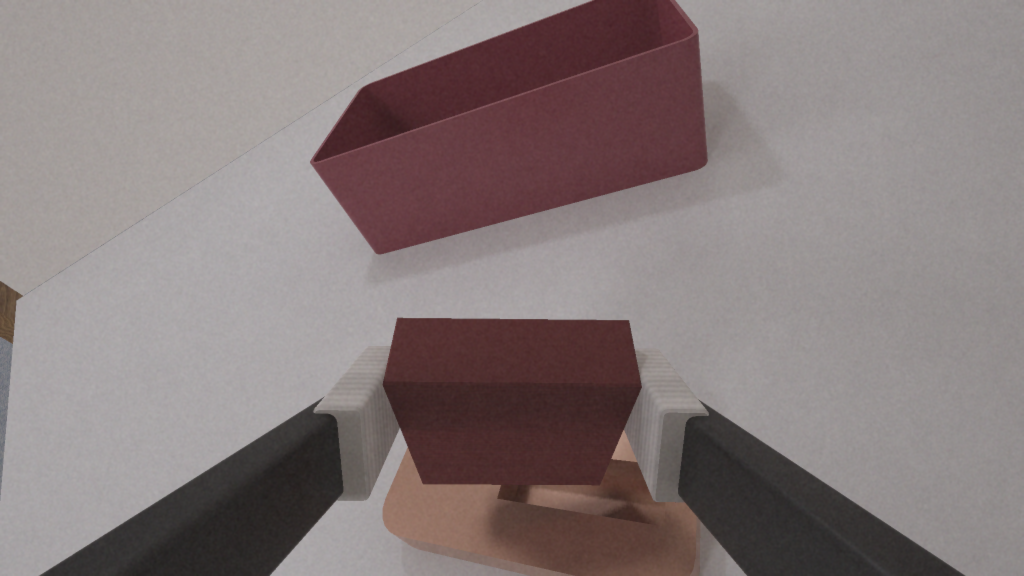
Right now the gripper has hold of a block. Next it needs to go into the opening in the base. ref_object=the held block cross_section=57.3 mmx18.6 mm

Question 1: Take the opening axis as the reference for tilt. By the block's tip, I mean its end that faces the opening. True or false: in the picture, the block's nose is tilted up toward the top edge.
True
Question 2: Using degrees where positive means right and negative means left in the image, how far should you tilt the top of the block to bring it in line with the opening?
-20°
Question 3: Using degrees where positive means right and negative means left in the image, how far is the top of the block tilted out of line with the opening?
20°
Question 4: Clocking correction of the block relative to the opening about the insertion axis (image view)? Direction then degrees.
CW 15 deg
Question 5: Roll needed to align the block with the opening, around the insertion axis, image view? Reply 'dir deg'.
cw 15
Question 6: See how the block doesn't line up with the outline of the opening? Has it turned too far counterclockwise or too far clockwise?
counterclockwise
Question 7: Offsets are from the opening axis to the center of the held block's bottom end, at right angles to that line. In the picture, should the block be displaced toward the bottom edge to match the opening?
Yes
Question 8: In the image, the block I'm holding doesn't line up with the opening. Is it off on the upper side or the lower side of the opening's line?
upper
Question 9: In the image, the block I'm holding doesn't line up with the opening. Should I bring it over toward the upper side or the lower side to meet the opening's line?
lower
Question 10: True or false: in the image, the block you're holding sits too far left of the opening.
True
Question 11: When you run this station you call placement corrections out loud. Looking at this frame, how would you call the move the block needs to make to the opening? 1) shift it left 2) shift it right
2
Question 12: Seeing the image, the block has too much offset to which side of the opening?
The left
